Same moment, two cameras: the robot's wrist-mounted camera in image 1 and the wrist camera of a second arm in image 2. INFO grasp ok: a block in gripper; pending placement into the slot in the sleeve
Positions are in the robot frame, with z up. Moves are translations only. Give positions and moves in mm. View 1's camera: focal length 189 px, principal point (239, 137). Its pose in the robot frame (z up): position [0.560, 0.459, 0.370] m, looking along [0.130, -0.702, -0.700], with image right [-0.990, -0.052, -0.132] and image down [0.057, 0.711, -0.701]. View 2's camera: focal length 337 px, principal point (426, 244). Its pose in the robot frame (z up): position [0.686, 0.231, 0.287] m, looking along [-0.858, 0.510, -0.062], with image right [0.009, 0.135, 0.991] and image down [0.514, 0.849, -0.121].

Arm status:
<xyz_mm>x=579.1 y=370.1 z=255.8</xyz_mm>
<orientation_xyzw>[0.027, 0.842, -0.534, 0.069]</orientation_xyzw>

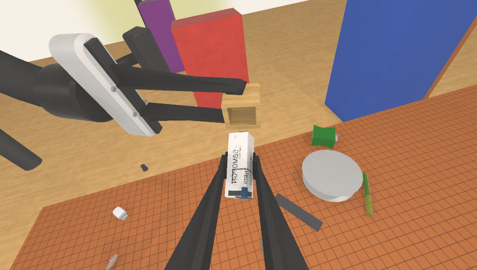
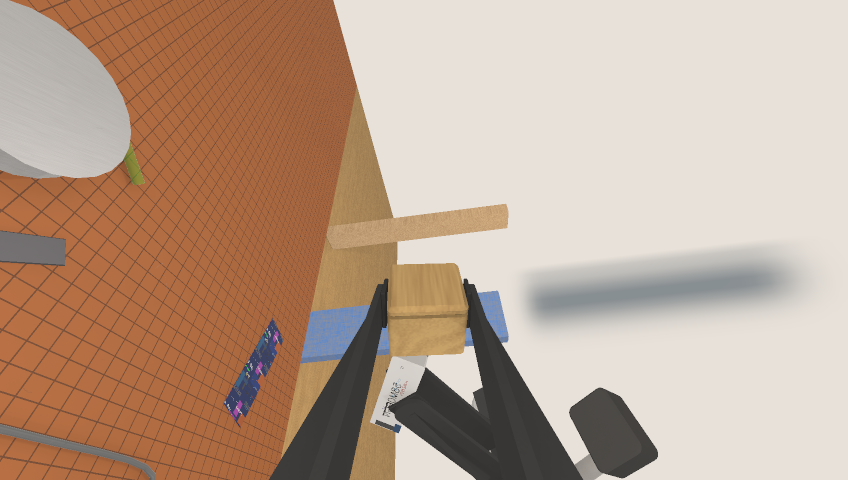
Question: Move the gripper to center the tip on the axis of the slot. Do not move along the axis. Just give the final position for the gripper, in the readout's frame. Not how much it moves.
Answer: x=578.5 y=370.9 z=261.3
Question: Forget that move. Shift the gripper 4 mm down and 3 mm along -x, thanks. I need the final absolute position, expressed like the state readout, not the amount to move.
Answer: x=576.1 y=370.1 z=251.8
